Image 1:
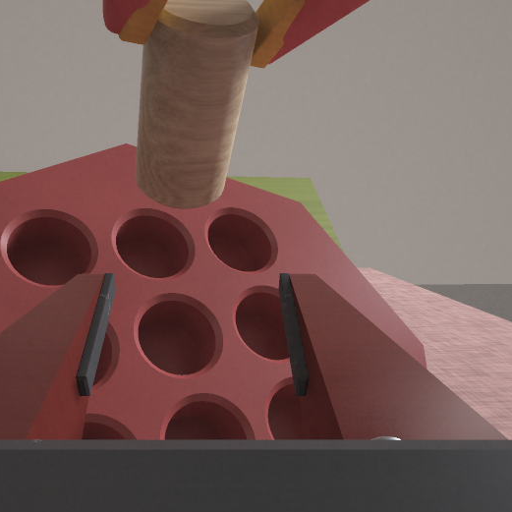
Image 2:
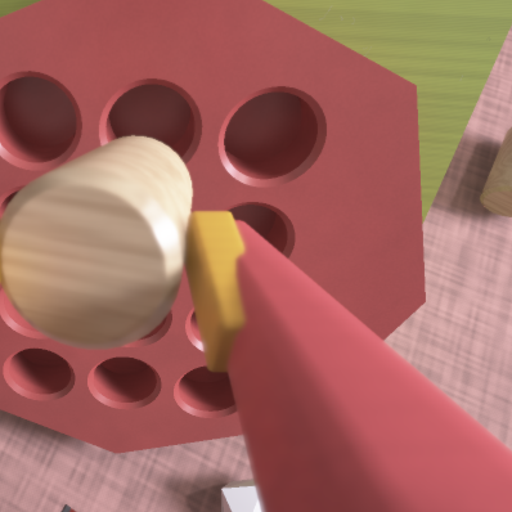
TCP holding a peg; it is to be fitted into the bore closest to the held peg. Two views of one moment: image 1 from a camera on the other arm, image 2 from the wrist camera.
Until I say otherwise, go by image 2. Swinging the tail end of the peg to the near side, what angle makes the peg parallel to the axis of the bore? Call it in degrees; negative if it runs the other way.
-13
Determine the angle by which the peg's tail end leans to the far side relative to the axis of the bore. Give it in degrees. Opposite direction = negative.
-13
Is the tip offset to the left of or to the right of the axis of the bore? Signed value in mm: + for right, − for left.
-4
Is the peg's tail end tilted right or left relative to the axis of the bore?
Left
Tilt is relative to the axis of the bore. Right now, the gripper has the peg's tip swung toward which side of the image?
Right
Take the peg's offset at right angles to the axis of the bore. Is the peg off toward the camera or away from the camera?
away from the camera
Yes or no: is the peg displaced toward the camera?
No
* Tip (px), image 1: (179, 183)
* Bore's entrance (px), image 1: (154, 242)
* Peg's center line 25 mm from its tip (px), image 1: (189, 112)
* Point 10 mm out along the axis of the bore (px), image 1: (162, 227)
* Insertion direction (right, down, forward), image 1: [-0.35, 0.51, 0.78]
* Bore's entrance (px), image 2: (150, 131)
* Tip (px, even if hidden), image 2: (135, 191)
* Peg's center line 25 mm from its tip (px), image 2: (117, 216)
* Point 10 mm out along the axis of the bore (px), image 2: (150, 141)
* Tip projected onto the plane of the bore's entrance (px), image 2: (137, 141)
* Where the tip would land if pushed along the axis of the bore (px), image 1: (147, 251)
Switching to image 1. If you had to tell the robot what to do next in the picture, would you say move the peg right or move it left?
I'd say move it right.
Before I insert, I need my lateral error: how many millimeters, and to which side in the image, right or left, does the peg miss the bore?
1 mm, left
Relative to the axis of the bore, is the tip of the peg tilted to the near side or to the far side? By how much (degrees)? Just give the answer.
6° to the near side
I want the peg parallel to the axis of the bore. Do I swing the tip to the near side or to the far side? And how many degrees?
6° to the far side
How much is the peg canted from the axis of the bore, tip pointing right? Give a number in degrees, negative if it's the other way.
14
